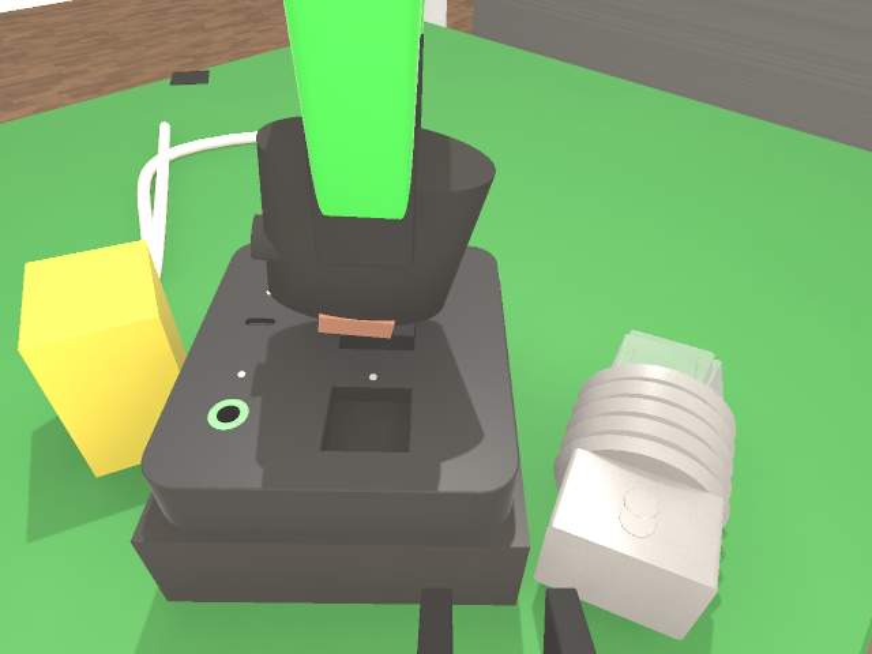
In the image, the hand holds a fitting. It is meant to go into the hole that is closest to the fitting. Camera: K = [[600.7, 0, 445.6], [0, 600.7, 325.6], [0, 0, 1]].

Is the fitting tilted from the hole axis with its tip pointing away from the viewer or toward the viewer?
Away

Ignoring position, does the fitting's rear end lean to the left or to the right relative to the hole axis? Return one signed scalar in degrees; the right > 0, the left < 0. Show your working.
Tip at [356, 306]
20 mm back along its center line: [362, 267]
If it were straight, that would be at [351, 250]
The difference has a component of 9.8 px to the right
At about 3.73 px/mm, that's 9.8 / 3.73 = 2.6 mm
Its rear end leans asin(2.6 / 20) = 7° that way, so its tip points to the left
Final answer: 7

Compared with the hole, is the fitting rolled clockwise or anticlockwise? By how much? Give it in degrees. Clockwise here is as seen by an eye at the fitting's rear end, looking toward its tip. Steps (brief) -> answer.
Across its tip, its midline runs from [323, 303] to [389, 309]
Matched to the hole, that would run from [323, 301] to [389, 311]
So it's rolled about 3° anticlockwise
Final answer: Anticlockwise, 3°

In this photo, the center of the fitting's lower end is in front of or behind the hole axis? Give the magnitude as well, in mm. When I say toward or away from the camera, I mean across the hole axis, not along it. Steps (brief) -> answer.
Tip at [356, 306], hole at [379, 324]
Gap along the axis ≈ 5.6 mm
Pushed straight in, it lands at [357, 320]
Its miss has a component of 5.2 px away from the viewer
Scale that way ≈ 2.19 px/mm
Offset = 5.2 / 2.19 = 2.4 mm
Final answer: Behind, 2.4 mm

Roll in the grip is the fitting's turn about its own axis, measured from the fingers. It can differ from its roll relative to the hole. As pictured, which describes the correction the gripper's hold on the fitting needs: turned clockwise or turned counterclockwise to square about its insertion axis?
It needs to be turned clockwise.

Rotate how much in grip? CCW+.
-5°
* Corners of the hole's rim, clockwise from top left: [348, 301], [415, 302], [413, 349], [339, 347]
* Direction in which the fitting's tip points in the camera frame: [-0.21, 0.49, 0.85]
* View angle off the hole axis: 48°
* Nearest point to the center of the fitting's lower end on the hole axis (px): [378, 310]
